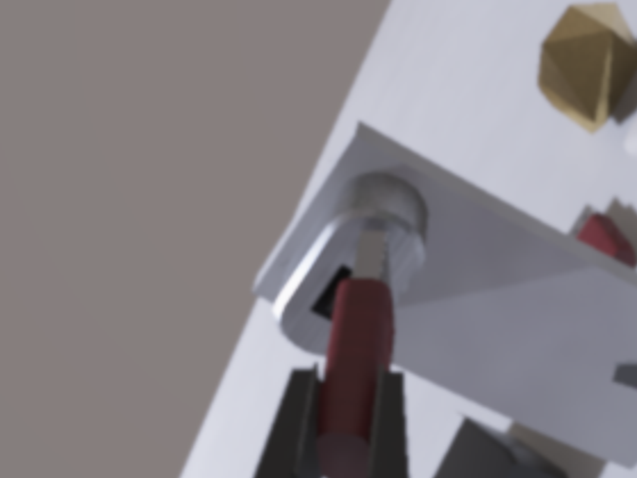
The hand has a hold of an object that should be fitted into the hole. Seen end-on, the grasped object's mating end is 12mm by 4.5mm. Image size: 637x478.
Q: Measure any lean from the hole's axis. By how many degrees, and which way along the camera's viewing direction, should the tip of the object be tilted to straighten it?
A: 9° away from the camera

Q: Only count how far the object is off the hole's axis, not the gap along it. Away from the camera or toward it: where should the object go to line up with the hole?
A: Away from it

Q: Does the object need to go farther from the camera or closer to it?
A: Farther from the camera, by 13.1 mm.

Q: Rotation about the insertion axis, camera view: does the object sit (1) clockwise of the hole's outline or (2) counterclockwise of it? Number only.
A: 2

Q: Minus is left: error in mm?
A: 5.1 mm

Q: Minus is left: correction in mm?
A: -5.1 mm

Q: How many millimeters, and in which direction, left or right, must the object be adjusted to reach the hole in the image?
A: 5.1 mm, left
